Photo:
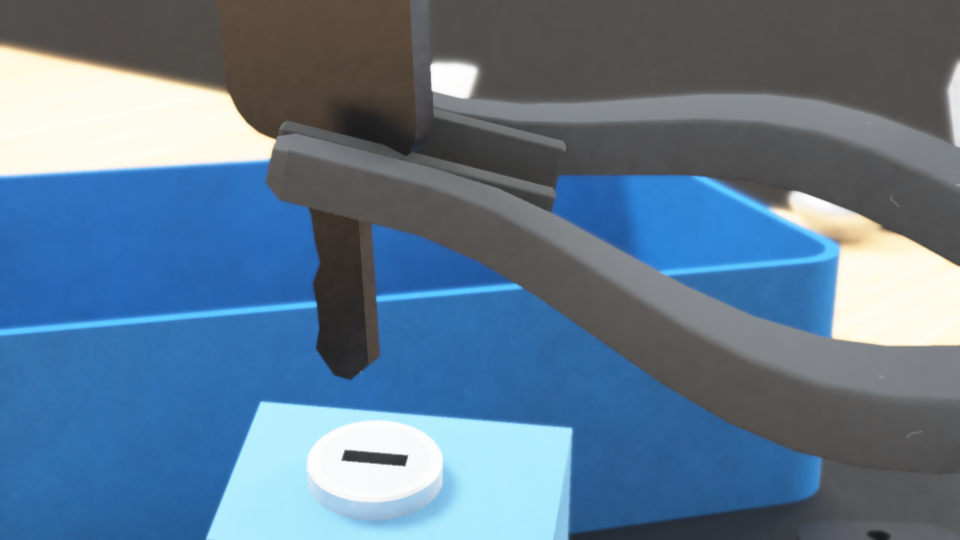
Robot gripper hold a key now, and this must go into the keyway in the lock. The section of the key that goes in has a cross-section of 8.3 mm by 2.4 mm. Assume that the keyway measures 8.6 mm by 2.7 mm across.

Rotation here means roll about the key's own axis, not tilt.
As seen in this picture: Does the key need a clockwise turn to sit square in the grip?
No

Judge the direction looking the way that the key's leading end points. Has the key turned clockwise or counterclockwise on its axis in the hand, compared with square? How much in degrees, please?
Clockwise, 25°

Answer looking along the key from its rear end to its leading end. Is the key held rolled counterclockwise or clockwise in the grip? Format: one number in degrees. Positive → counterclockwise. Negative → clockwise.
-25

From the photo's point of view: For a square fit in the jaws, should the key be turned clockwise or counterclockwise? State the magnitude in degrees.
Counterclockwise, 25°
